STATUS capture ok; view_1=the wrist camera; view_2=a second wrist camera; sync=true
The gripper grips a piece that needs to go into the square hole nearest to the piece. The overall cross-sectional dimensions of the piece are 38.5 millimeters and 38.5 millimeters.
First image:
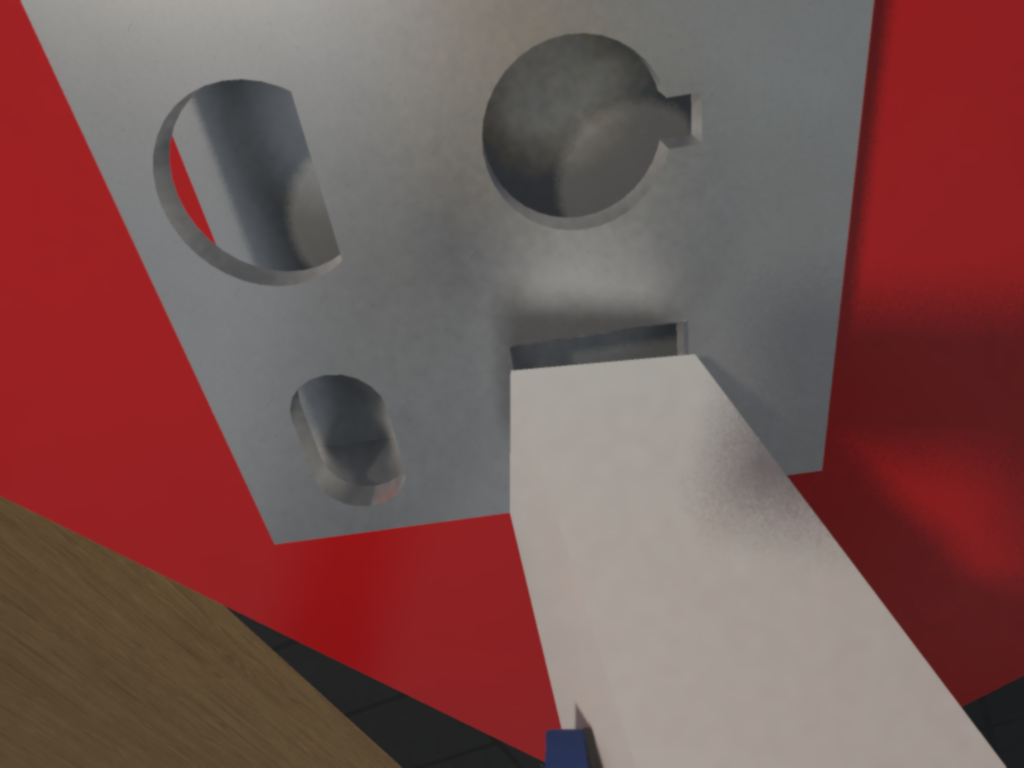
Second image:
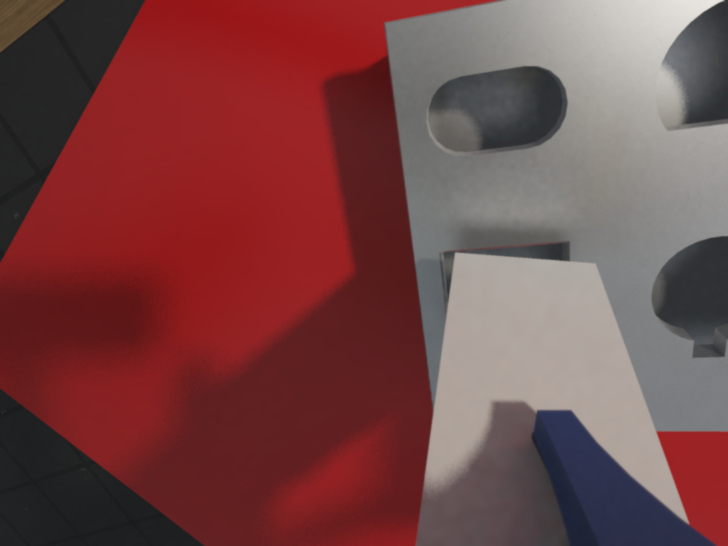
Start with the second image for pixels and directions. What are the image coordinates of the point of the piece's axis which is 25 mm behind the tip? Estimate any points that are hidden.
(518, 364)

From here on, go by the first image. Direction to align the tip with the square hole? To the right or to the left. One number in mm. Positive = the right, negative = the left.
+3.0

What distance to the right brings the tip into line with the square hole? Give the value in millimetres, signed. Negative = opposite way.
+3.0

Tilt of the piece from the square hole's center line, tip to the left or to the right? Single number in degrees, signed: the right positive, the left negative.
-7

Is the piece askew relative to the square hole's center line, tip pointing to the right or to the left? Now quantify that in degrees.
Left, 7 degrees

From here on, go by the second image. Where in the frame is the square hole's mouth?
(505, 303)

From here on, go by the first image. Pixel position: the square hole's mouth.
(603, 408)

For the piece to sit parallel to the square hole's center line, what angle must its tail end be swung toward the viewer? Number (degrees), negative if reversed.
+4

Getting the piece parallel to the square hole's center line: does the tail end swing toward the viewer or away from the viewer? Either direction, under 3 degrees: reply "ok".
Toward

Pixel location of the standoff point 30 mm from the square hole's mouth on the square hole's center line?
(625, 493)

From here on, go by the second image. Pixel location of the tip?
(514, 310)

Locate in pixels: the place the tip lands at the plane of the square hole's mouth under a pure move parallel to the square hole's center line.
(511, 294)

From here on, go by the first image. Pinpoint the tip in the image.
(596, 433)

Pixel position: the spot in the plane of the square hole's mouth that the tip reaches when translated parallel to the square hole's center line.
(589, 403)

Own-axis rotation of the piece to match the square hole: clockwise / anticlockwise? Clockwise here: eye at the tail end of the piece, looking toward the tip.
Anticlockwise

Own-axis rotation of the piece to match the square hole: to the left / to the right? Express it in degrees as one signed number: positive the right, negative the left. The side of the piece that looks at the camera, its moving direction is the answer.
-9

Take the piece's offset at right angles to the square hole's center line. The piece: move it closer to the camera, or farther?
Farther

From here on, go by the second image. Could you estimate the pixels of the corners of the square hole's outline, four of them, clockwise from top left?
(441, 253), (566, 243), (567, 351), (452, 355)

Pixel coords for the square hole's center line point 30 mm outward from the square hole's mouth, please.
(513, 350)

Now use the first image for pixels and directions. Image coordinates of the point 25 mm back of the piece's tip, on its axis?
(632, 515)
